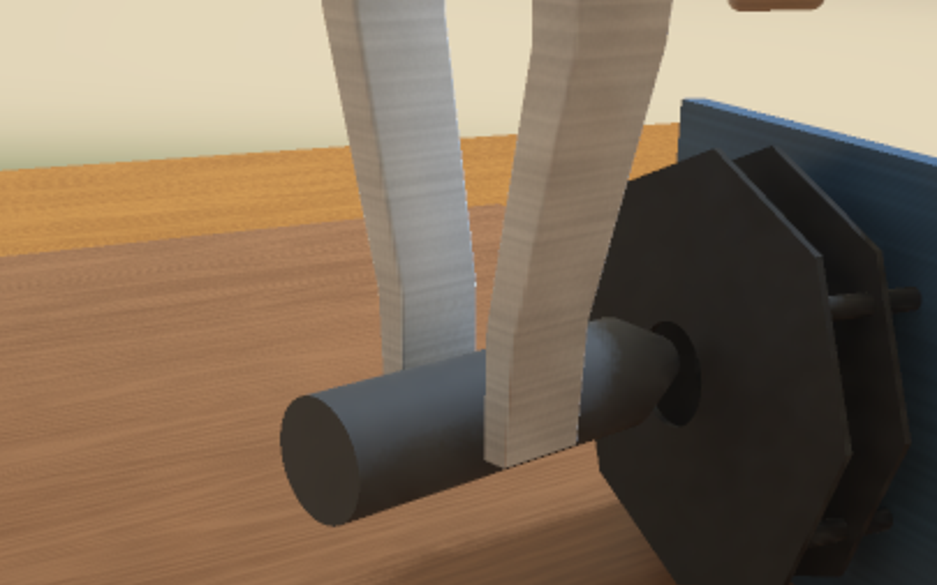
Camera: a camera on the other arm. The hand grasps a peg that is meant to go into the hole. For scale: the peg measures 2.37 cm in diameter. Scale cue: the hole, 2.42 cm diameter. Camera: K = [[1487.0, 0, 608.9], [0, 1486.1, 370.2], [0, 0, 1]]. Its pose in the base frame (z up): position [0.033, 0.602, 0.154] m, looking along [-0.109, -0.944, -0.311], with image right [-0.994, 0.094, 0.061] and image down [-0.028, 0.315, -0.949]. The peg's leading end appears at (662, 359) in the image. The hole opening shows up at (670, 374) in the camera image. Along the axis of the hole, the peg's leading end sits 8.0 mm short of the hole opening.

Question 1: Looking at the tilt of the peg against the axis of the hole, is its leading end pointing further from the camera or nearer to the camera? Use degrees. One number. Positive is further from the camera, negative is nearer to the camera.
+12

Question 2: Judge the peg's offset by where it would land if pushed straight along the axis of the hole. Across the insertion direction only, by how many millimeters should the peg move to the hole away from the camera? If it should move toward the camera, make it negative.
+9.7 mm

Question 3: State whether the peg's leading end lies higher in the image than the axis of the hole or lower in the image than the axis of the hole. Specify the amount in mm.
higher, 3.5 mm

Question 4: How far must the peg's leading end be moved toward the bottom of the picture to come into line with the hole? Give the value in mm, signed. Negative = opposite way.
+3.5

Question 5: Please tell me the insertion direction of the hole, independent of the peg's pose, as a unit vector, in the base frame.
[-0.89, -0.45, 0.00]

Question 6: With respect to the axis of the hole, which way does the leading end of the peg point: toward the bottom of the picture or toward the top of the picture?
up

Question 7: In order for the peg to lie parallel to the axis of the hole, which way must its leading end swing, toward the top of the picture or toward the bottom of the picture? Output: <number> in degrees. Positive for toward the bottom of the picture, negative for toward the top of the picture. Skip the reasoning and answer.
+6
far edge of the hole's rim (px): (641, 378)

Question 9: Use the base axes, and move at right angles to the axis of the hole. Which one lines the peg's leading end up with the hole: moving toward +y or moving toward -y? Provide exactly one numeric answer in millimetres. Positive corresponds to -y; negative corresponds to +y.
+6.9

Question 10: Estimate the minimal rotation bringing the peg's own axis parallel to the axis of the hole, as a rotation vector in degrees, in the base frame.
[1, -1, -14]
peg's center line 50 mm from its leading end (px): (487, 411)

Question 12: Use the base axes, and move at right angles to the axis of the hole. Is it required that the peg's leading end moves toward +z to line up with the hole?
no
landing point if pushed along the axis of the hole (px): (692, 355)
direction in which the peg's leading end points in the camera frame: [0.70, -0.21, 0.68]
